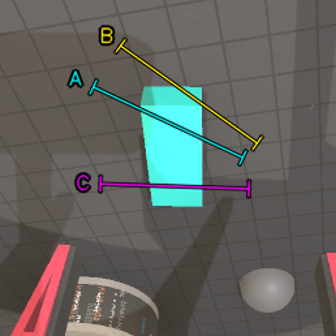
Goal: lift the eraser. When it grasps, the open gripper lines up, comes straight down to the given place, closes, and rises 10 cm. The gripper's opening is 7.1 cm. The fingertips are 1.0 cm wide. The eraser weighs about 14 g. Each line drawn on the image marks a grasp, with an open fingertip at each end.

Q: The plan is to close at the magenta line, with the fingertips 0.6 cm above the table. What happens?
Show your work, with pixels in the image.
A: Open fingertips: [100, 183] and [248, 188]
Way in: clear.
The fingers overlap it by 0.7 cm from their tips.
Width at the pads: 2.3 cm
Once gripped, the pads press on it head-on.
Weight: about 14 g
Center of mass: [175, 150], 2.4 cm horizontally from the middle of where it's gripped
The pads can hold that.
Answer: It's held firmly, and lifts cleanly.
